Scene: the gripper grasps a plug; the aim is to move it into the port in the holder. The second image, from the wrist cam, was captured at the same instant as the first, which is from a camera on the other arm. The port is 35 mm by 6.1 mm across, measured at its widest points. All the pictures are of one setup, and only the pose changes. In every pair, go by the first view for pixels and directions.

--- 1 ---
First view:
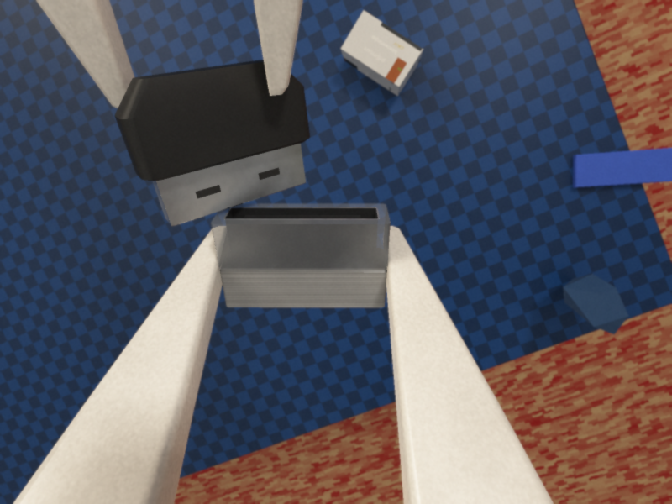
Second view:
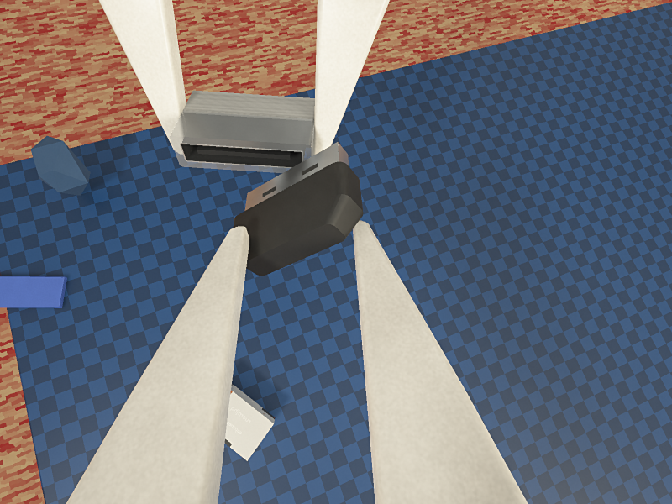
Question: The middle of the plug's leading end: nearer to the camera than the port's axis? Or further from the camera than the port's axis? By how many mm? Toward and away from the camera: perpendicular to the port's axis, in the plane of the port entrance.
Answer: Further, 7 mm
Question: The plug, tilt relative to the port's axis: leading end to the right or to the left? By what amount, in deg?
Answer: Right, 5 degrees
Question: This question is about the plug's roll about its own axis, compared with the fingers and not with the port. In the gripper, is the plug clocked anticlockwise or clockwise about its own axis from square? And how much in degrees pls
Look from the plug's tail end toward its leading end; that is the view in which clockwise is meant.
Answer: Anticlockwise, 32 degrees
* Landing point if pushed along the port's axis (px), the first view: (241, 206)

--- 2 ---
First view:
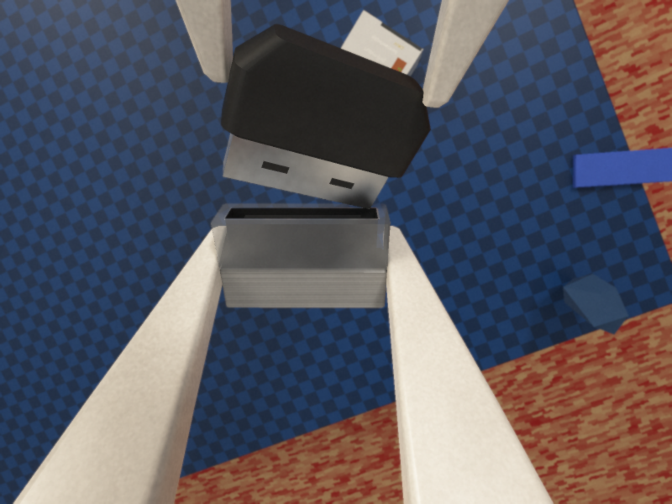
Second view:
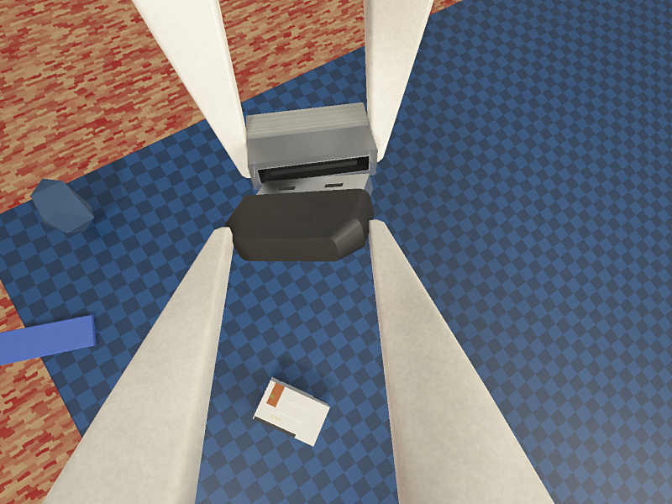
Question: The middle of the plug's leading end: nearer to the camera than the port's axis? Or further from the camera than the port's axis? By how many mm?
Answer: 0 mm
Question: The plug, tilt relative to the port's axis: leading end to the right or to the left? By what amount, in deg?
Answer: Left, 21 degrees
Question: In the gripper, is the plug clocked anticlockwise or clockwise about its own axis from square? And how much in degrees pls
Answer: Anticlockwise, 13 degrees
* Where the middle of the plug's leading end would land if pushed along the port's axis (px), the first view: (302, 213)
